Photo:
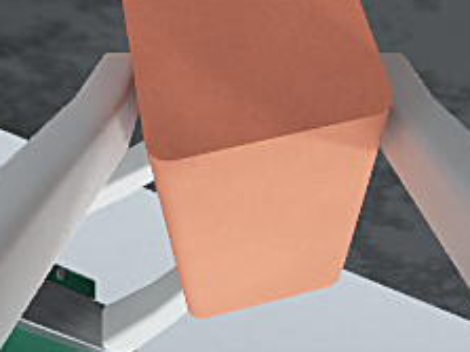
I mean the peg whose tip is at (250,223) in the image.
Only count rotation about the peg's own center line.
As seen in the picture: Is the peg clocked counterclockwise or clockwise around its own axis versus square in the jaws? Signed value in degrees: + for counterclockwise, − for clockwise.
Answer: +13.2
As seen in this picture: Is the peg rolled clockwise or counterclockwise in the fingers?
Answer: Counterclockwise
